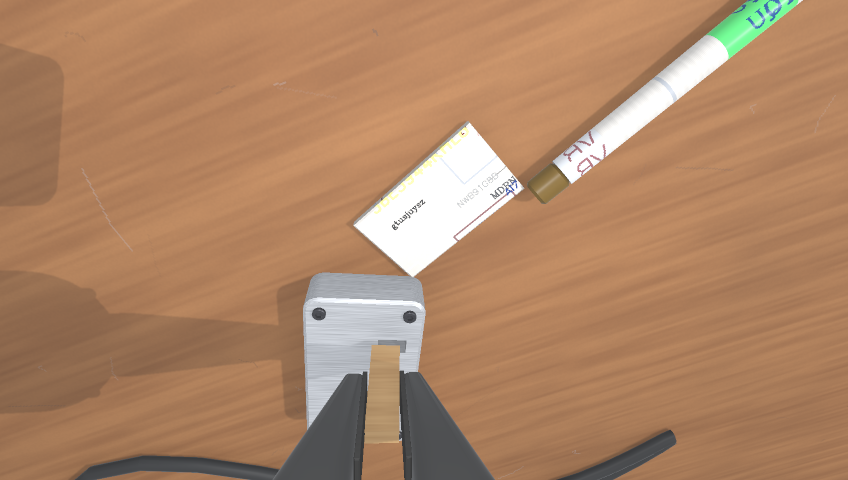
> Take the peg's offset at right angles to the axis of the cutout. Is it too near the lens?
Yes

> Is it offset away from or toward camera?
Toward

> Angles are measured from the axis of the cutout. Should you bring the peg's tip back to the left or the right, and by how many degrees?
The left, 2°

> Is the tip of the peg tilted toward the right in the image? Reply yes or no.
yes

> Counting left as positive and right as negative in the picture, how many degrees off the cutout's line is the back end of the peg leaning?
2°

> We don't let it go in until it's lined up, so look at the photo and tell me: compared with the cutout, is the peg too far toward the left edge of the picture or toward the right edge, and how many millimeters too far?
Toward the left edge, 2.2 mm

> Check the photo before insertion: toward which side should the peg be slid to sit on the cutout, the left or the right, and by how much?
The right, 2.2 mm
